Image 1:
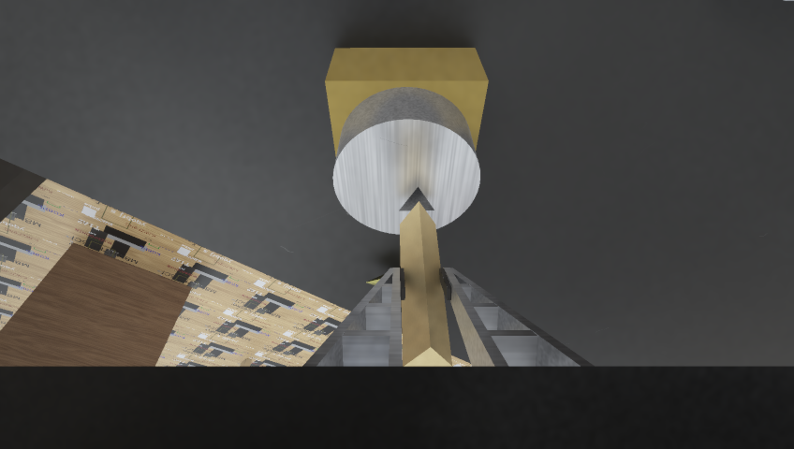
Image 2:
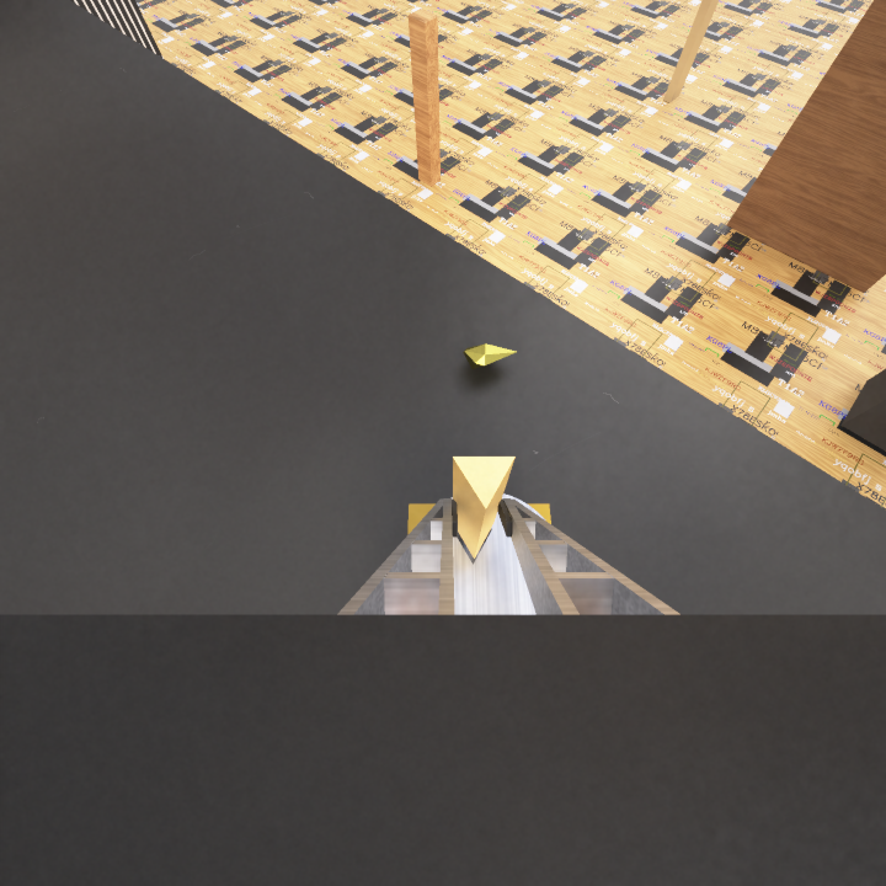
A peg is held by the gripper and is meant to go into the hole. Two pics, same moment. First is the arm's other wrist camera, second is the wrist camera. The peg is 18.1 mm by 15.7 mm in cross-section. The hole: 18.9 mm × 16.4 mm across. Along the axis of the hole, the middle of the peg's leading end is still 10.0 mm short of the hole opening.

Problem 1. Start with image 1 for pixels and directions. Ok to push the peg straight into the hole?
Yes. It's lined up and straight, so slide it straight in.
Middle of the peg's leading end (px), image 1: (418, 216)
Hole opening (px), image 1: (417, 202)
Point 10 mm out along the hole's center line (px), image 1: (418, 216)
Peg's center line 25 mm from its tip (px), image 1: (420, 256)
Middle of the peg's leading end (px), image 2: (473, 534)
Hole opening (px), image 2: (472, 540)
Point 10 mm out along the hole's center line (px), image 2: (473, 535)
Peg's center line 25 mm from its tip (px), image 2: (476, 519)
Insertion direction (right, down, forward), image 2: [0.00, 0.42, 0.91]
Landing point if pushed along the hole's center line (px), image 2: (472, 540)
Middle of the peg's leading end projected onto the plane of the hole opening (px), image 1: (417, 203)
